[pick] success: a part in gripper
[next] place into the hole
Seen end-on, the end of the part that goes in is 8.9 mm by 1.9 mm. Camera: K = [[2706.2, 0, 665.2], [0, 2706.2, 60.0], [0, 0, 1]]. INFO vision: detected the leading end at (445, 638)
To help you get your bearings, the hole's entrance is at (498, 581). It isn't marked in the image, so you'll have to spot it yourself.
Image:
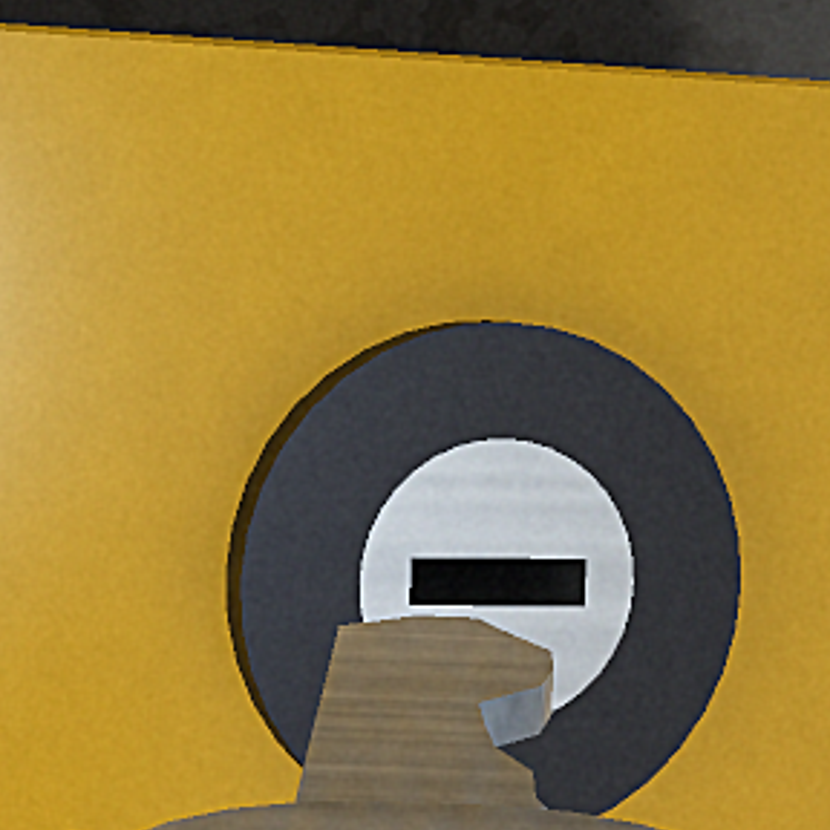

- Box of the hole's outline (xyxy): [408, 557, 586, 606]
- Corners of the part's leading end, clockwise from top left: (415, 615), (477, 617), (475, 660), (413, 658)
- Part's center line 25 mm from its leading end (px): (437, 788)
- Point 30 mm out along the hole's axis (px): (686, 652)
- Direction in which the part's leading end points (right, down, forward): [-0.07, 0.01, 1.00]
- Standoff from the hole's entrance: 24 mm
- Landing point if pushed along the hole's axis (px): (330, 582)
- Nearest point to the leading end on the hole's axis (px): (643, 636)

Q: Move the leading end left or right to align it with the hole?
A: Right

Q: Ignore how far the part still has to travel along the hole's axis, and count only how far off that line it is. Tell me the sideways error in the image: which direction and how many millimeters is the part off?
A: Left, 9 mm

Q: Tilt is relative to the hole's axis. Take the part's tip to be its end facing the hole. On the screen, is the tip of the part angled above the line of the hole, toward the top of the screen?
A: Yes

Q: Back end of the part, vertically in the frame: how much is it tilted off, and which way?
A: 4°, down

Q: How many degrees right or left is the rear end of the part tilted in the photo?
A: 15° left.

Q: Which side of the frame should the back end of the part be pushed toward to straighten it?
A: Right
